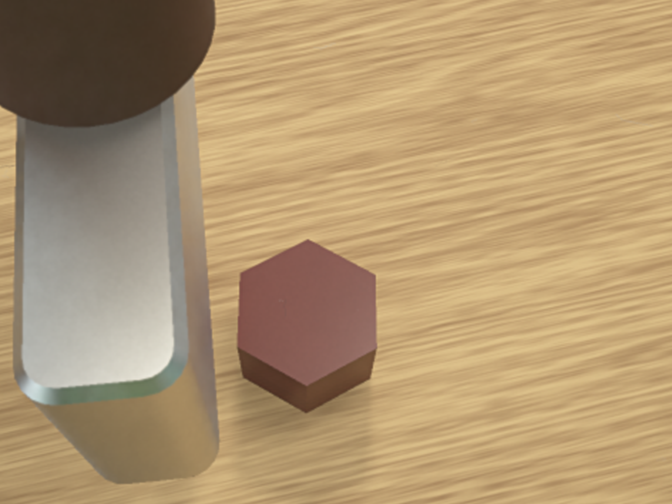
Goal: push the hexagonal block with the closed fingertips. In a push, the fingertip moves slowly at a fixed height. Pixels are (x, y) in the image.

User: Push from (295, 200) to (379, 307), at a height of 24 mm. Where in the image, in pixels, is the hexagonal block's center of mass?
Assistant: (307, 327)

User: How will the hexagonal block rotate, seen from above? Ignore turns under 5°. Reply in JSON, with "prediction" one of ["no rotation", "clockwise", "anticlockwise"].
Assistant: {"prediction": "clockwise"}
